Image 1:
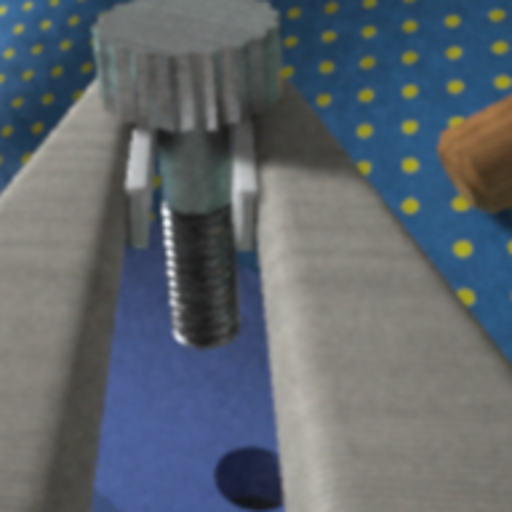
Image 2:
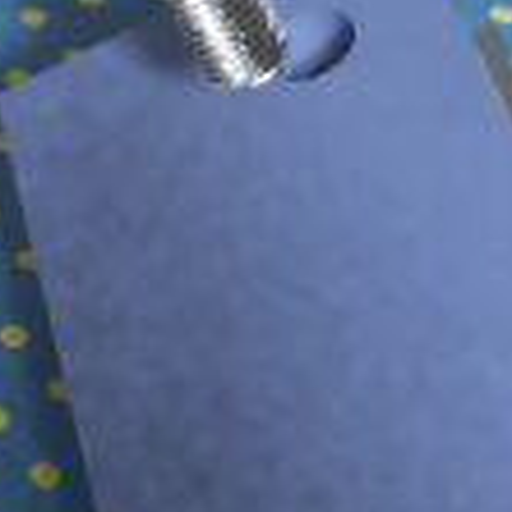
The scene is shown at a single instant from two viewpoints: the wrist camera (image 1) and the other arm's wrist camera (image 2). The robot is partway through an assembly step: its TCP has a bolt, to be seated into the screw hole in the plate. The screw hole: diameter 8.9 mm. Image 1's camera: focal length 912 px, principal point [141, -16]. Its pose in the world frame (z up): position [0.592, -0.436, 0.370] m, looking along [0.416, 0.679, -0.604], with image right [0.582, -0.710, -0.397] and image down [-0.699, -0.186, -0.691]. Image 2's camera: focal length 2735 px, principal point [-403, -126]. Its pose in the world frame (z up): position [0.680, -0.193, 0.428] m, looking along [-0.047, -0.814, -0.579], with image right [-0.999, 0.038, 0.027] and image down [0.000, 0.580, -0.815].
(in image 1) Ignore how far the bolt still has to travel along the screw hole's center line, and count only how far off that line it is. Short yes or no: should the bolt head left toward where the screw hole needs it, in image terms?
No

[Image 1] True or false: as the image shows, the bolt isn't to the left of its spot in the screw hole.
False

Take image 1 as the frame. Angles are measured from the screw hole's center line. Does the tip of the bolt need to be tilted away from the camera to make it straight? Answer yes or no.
no

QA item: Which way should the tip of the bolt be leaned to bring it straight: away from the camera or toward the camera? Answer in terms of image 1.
The tip should be leaned 3° toward the camera.

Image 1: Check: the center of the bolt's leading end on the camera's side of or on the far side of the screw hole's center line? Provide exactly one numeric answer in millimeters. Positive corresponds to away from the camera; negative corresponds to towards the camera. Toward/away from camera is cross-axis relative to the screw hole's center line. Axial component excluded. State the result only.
9.5

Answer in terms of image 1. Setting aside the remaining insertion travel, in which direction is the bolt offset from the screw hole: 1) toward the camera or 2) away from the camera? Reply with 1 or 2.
2
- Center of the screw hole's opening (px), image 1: [255, 477]
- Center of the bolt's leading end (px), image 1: [207, 329]
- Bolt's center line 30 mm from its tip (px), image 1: [190, 90]
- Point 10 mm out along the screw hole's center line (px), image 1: [258, 399]
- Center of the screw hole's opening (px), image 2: [309, 45]
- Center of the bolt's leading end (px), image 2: [247, 58]
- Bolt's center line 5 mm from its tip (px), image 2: [228, 21]
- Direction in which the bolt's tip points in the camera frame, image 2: [0.47, 0.69, 0.55]
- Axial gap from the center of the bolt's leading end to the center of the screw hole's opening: 11.1 mm
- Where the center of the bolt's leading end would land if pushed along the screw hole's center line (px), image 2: [299, 136]
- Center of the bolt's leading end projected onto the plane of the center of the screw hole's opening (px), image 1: [205, 410]
